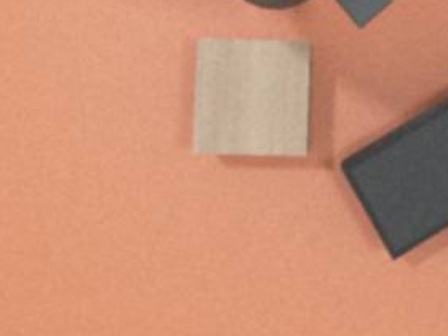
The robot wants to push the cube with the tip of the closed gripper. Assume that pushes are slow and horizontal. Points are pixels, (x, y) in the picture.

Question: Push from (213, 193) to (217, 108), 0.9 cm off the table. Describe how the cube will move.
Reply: It slides, and turns clockwise by about 35° (seen from above).
